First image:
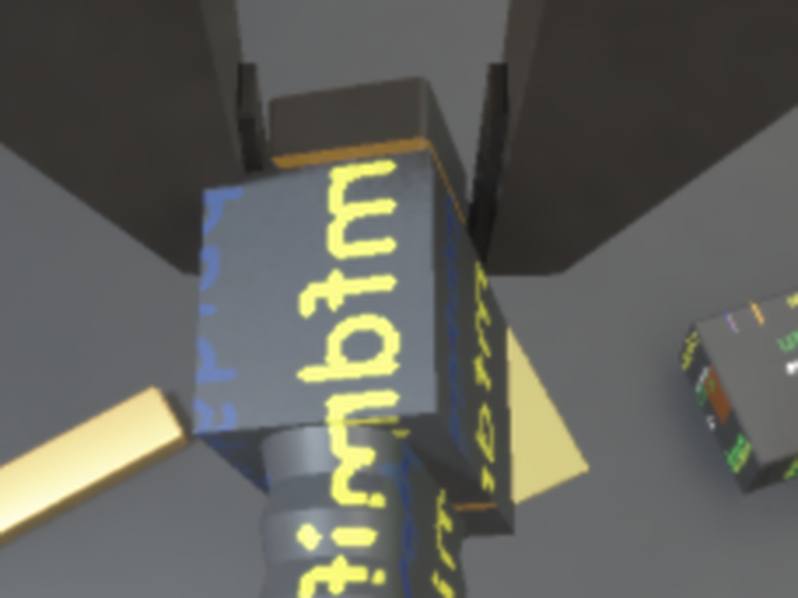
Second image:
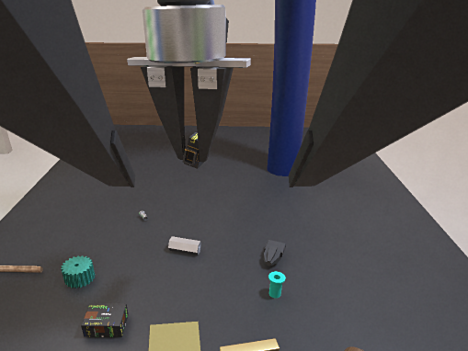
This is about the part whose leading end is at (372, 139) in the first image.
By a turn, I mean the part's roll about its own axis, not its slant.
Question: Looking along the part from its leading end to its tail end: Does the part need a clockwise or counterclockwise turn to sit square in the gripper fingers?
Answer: Counterclockwise
